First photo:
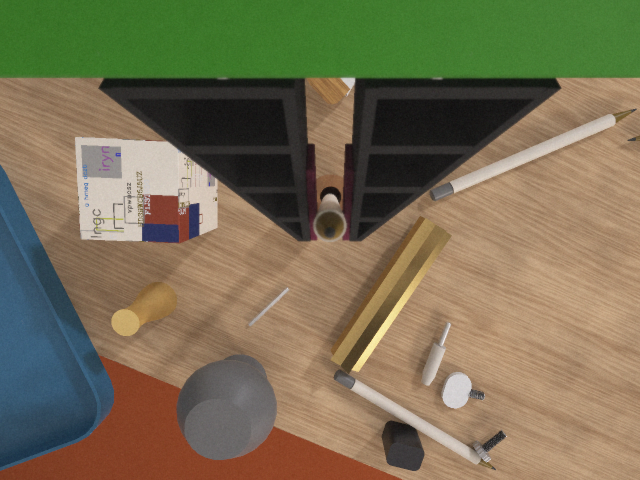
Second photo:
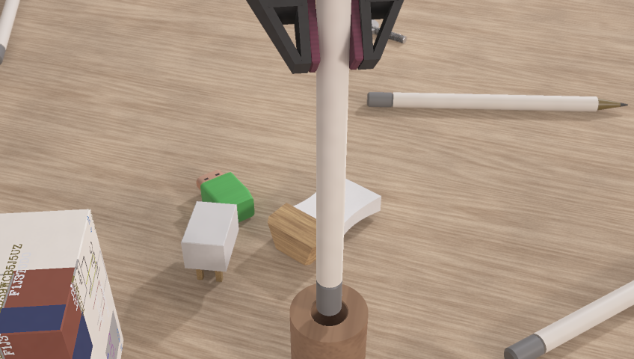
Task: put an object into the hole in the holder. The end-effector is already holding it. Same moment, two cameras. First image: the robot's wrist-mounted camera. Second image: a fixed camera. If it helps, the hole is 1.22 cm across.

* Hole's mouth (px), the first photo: [330, 197]
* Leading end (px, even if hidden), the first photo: [329, 200]
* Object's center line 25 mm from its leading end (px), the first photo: [329, 203]
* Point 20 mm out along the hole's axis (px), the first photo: [330, 198]
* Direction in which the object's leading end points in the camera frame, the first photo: [0.00, -0.15, 0.99]
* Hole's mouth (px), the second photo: [328, 311]
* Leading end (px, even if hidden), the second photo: [328, 308]
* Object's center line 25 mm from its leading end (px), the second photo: [329, 253]
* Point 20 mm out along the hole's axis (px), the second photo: [329, 268]
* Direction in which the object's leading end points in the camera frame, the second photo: [0.00, 0.78, 0.63]
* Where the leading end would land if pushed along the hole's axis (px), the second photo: [328, 315]
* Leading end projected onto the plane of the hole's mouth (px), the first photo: [329, 200]

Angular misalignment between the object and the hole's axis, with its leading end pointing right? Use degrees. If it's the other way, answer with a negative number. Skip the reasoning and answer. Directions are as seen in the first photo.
0

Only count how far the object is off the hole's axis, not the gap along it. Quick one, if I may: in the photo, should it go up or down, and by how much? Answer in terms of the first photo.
Up, 2 mm

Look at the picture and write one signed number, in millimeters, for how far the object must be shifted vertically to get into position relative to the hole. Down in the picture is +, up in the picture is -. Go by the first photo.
-2 mm
